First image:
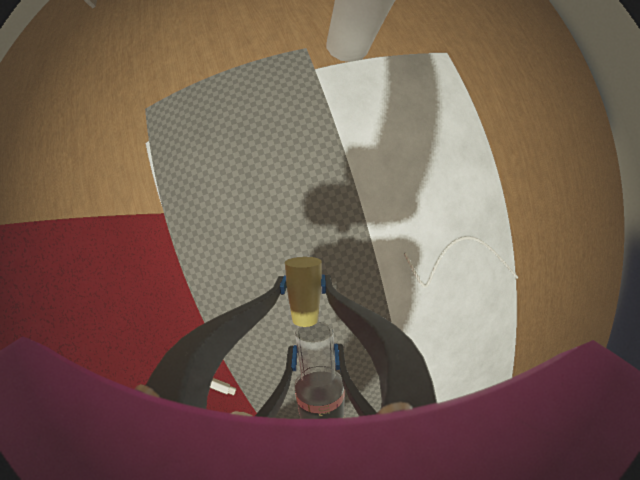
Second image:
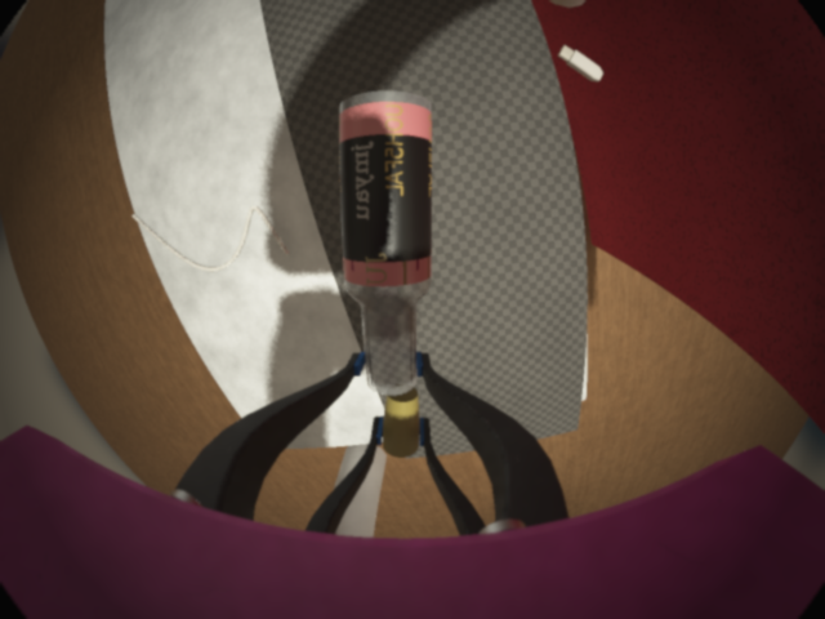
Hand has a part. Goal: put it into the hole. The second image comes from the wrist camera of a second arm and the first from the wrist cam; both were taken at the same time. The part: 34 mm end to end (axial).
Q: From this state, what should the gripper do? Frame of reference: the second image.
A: Swing the part's tail end 3 degrees right, pivoting on its tip. Shift the part 5 mm left and 1 mm toward the camera. Then guide it straight in.
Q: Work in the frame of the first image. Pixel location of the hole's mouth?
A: [314, 331]
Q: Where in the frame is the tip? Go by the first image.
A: [305, 320]
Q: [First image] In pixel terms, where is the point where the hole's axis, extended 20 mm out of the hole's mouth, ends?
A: [311, 300]
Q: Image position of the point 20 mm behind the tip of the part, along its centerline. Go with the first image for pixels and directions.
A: [303, 287]
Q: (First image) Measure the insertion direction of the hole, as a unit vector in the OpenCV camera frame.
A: [0.06, 0.98, 0.21]
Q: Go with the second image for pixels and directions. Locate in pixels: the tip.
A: [402, 392]
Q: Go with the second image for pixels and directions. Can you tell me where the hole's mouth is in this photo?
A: [391, 381]
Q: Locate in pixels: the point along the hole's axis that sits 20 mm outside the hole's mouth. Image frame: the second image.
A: [393, 416]
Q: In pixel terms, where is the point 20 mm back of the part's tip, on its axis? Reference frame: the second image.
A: [401, 424]
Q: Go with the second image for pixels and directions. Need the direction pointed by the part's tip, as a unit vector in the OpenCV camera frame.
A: [0.04, -0.93, -0.35]
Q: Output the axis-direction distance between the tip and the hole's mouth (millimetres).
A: 7
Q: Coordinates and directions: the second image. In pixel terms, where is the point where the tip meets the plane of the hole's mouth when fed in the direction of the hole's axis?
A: [402, 379]
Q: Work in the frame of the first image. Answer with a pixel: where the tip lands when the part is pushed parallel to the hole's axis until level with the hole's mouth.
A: [306, 330]
